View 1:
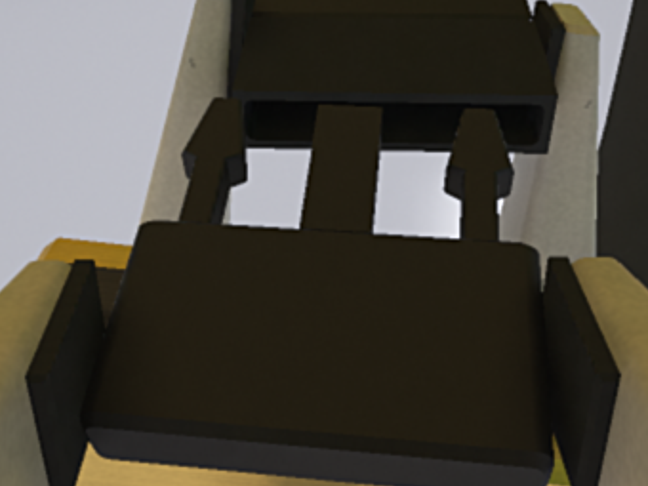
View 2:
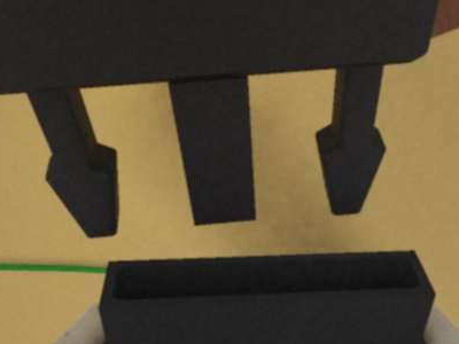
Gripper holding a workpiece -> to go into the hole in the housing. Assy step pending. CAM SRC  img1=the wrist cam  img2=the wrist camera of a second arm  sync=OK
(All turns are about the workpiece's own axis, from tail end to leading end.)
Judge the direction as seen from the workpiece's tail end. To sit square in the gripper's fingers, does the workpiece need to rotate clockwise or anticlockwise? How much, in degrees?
clockwise, 1.9°
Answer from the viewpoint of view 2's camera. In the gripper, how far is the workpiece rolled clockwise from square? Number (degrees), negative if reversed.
-1.9
